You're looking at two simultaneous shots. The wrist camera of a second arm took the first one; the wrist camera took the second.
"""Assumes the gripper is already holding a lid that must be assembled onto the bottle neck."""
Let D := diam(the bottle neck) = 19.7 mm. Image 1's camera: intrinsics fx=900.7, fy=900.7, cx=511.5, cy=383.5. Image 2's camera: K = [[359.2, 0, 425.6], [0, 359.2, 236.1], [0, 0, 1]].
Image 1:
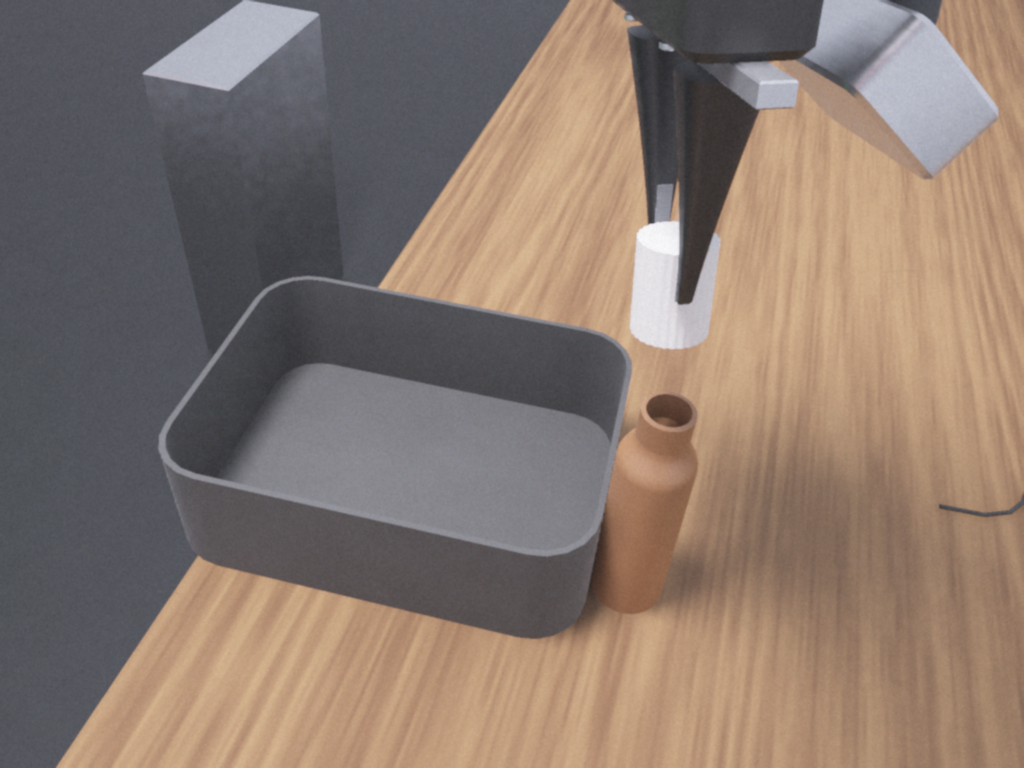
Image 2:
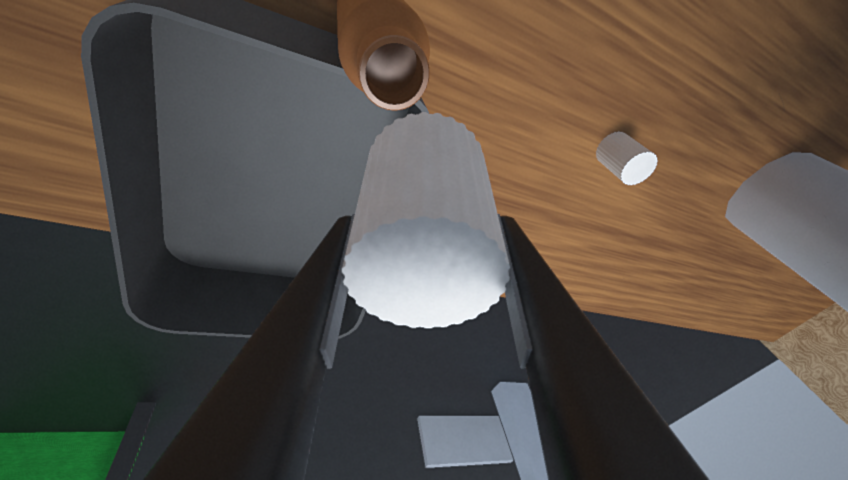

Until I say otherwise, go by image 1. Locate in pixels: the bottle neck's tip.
(669, 410)
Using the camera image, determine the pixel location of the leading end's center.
(668, 329)
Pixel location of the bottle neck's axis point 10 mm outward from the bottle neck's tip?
(674, 389)
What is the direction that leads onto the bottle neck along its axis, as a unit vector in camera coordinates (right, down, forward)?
[-0.05, 0.72, 0.69]
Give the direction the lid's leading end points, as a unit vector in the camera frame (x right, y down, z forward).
[0.00, 0.84, 0.55]
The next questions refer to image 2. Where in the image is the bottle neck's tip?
(394, 75)
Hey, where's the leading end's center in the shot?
(426, 168)
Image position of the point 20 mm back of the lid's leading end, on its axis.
(426, 231)
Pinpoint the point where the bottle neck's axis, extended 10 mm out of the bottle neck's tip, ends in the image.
(399, 87)
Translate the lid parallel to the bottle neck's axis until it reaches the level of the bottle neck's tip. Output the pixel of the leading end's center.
(400, 102)
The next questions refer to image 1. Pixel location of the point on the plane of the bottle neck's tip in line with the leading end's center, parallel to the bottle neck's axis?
(649, 414)
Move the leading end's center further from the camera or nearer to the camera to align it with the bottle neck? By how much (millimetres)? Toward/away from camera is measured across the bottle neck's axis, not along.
4.3 mm further
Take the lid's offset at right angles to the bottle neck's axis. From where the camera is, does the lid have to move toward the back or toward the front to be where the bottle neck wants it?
back
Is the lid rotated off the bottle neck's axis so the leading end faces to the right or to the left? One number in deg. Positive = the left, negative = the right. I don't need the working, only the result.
-6
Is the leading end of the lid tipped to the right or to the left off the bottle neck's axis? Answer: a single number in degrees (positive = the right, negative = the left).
6
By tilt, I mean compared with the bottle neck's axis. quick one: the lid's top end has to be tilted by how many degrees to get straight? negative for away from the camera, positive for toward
+9°
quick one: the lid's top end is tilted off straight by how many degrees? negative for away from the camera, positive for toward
-9°
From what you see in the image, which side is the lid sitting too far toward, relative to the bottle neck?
The left
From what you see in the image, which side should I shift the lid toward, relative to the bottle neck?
The right
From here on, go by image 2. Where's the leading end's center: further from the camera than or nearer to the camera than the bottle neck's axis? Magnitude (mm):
7.5 mm further
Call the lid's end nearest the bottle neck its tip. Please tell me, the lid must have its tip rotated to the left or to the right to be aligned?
To the left.
